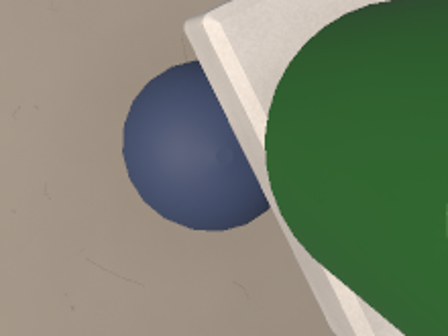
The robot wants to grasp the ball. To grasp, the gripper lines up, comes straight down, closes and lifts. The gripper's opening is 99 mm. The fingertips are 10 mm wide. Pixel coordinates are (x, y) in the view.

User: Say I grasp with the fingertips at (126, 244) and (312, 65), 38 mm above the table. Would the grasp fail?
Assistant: No.
